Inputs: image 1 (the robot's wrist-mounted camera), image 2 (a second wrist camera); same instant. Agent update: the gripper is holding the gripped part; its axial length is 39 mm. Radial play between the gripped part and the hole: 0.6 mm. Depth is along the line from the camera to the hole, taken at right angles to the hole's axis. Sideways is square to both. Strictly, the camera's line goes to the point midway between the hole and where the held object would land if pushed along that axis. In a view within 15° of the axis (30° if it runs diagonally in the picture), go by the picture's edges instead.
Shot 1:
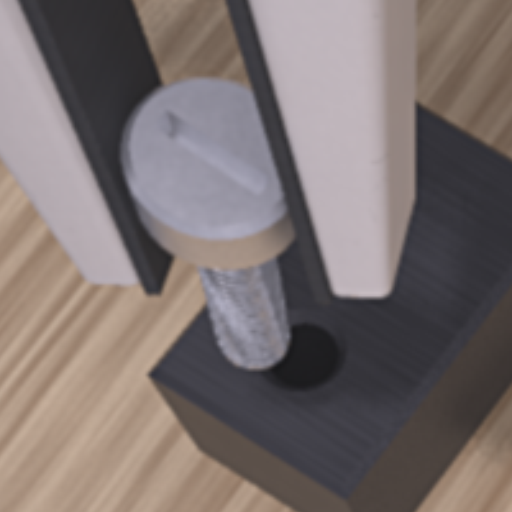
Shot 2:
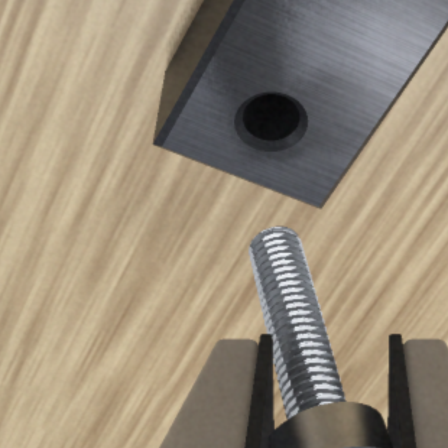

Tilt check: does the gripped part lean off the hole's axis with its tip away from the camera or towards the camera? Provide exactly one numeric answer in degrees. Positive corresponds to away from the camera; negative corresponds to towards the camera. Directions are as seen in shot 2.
-5
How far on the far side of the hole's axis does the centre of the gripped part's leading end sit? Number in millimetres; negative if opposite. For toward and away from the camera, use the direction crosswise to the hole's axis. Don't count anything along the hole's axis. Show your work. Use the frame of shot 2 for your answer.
Shot 2: tip at x=274, y=243, hole at x=271, y=122
Shot 1: tip at x=253, y=337, hole at x=300, y=350
Let g be the gap along the axis, d the offset away from shot 2's camera, and s the offset to the right in shot 2
s ≈ 0.2 mm
In shot 2 it looks 17.9 mm out along the axis: 0.58 g + 0.81 d = 17.9
In shot 1 it looks 3.1 mm out along the axis: 0.52 g - 0.73 d - 0.43 s = 3.1
Solving: g = 18.5 mm, d = 8.8 mm
Answer: 8.8
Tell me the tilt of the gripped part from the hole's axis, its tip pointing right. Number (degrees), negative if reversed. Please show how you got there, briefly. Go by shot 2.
Tip at x=274, y=243
30 mm back along its center line: x=320, y=425
If it were straight, that would be at x=276, y=417
The difference has a component of 44.7 px right
At about 8.24 px/mm, that's 44.7 / 8.24 = 5.4 mm
Its rear end leans asin(5.4 / 30) = 10° that way, so its tip points left
Answer: -10
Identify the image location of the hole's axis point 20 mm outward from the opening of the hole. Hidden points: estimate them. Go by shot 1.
x=260, y=261
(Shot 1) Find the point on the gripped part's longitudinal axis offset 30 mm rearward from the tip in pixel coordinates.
x=223, y=203
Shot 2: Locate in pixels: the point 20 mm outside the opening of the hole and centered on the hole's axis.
x=272, y=205
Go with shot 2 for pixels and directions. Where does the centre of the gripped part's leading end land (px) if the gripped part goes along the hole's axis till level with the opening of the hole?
x=273, y=165
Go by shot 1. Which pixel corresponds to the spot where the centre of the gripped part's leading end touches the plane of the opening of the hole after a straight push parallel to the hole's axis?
x=291, y=412
